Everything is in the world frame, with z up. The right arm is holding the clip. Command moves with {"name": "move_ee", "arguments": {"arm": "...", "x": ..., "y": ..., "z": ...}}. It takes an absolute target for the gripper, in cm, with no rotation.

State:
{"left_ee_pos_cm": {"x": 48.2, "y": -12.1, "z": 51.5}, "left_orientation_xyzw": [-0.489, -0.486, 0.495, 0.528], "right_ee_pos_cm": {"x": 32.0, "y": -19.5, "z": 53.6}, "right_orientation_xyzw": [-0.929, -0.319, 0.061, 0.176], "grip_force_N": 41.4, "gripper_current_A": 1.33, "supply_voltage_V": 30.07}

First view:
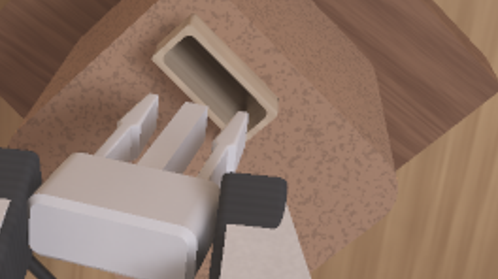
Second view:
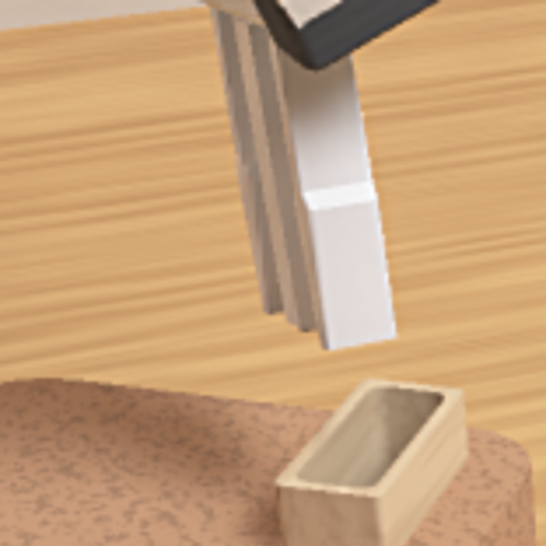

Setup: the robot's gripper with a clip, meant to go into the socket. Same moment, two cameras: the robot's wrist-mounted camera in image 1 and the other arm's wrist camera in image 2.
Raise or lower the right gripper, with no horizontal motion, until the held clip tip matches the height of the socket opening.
{"name": "move_ee", "arguments": {"arm": "right", "x": 32.0, "y": -19.5, "z": 52.5}}

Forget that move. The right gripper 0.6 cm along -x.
{"name": "move_ee", "arguments": {"arm": "right", "x": 31.4, "y": -19.5, "z": 53.6}}

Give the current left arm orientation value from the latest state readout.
[-0.489, -0.486, 0.495, 0.528]
